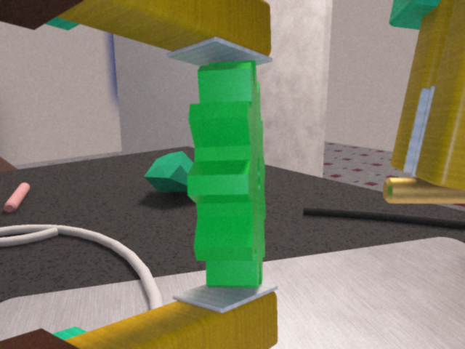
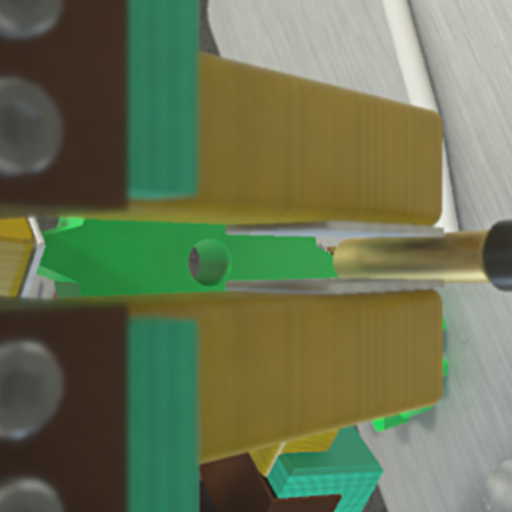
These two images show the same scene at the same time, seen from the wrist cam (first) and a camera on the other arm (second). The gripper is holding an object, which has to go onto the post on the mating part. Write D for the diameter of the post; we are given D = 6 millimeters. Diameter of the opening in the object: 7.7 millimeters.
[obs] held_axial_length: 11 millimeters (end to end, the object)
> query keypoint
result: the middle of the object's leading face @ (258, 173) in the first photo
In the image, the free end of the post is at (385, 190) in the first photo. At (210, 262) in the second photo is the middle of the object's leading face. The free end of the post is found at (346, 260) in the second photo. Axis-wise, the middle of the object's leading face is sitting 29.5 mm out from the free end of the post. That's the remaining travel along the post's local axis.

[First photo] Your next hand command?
Shift the object 4.0 mm down in the image. Then slide it straight on.
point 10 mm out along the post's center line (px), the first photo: (341, 190)
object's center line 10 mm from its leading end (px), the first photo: (218, 175)
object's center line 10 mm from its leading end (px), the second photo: (181, 262)
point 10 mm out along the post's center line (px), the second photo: (303, 262)
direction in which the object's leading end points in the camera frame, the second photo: [0.64, 0.00, -0.76]
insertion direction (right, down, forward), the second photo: [0.66, -0.02, -0.75]
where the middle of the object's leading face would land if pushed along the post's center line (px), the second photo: (323, 258)
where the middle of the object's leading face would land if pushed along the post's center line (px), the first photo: (385, 173)
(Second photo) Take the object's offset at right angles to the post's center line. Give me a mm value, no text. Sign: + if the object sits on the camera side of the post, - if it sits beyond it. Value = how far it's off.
4.0
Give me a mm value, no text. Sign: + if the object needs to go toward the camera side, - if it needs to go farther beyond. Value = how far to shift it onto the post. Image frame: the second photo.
-4.0
